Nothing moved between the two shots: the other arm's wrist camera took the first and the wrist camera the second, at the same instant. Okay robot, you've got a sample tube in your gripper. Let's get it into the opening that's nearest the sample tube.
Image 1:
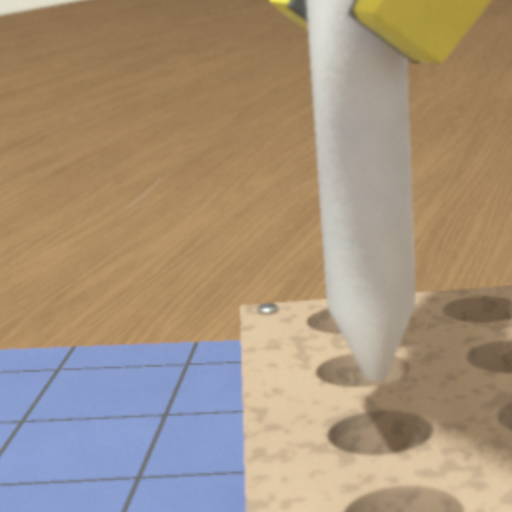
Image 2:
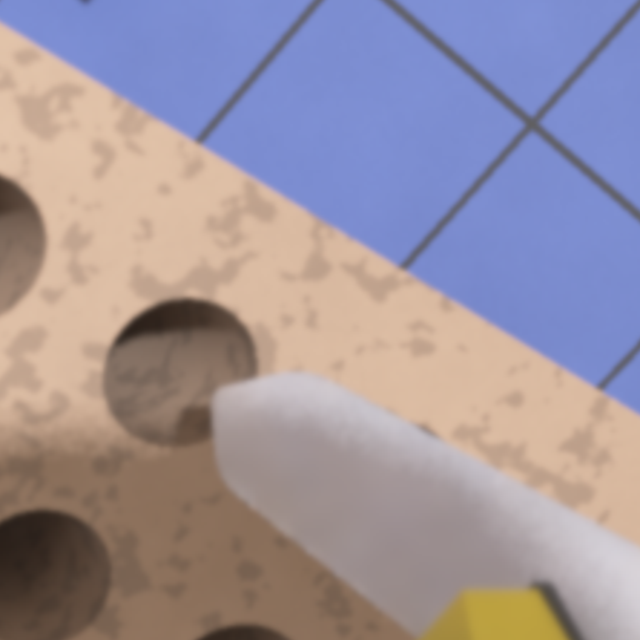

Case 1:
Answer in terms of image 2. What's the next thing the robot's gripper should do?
It's lined up and straight, so guide it straight in.
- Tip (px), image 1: (375, 376)
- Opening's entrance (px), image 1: (380, 432)
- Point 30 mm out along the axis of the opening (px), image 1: (370, 250)
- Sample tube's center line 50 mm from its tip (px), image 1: (358, 50)
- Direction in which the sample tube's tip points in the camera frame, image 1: [-0.01, 0.93, 0.37]
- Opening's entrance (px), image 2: (180, 373)
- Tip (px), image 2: (227, 401)
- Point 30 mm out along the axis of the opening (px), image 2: (329, 472)
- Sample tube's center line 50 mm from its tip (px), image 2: (577, 632)
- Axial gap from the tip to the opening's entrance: 9.2 mm
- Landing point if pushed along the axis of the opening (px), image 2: (188, 375)
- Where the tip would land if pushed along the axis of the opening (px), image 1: (378, 429)

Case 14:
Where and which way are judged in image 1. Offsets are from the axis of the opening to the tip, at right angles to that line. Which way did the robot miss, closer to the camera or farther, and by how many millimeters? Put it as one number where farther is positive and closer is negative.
+0.9 mm

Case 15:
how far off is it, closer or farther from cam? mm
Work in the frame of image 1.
farther, 0.9 mm
